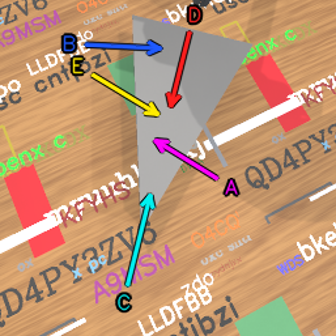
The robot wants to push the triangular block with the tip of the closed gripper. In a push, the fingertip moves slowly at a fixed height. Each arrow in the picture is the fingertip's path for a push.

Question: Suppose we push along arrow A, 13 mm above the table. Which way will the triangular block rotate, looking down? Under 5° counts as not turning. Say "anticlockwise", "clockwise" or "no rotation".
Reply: clockwise
